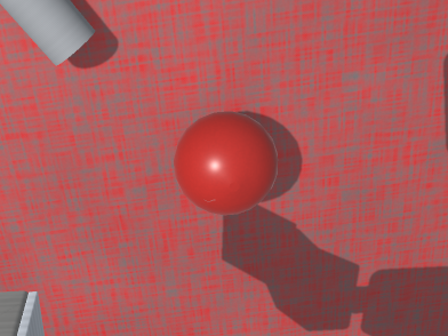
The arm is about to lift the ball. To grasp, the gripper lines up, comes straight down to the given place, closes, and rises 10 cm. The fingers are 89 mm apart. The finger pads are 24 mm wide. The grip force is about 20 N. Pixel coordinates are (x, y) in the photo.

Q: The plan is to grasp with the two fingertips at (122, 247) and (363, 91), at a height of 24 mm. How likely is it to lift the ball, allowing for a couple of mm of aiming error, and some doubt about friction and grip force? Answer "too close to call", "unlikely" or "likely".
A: too close to call
